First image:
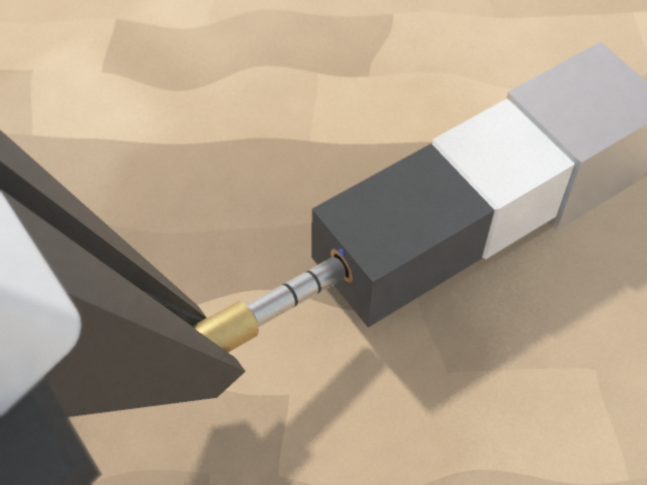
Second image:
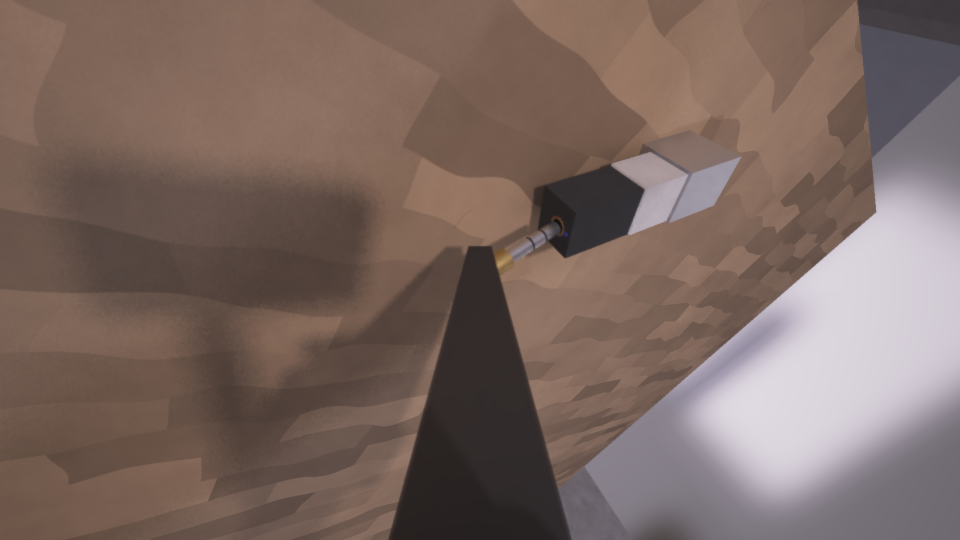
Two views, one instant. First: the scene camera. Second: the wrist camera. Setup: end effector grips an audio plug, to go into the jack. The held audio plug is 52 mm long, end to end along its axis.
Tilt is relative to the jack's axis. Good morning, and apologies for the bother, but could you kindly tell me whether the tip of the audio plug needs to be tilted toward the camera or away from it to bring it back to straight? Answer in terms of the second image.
Toward
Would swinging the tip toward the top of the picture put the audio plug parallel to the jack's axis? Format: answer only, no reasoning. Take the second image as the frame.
No
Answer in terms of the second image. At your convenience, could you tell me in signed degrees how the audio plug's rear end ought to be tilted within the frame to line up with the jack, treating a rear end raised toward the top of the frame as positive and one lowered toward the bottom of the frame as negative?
+10.8°
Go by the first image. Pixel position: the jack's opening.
(341, 265)
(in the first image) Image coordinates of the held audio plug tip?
(339, 266)
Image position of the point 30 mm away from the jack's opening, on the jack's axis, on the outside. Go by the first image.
(242, 323)
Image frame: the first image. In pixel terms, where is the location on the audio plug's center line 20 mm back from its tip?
(278, 301)
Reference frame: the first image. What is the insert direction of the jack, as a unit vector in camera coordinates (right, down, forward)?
[0.82, -0.47, 0.33]
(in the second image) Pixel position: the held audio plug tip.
(556, 226)
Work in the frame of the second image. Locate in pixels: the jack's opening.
(557, 226)
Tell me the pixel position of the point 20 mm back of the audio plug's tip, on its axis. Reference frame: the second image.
(524, 247)
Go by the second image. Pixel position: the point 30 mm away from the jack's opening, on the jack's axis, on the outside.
(500, 246)
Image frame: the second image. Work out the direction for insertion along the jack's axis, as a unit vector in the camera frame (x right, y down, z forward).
[0.89, -0.32, 0.33]
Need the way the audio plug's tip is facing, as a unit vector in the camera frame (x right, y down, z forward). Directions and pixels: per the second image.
[0.79, -0.49, 0.38]
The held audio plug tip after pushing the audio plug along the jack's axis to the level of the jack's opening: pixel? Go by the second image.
(557, 226)
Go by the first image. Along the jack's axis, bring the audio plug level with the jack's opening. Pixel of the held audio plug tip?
(341, 265)
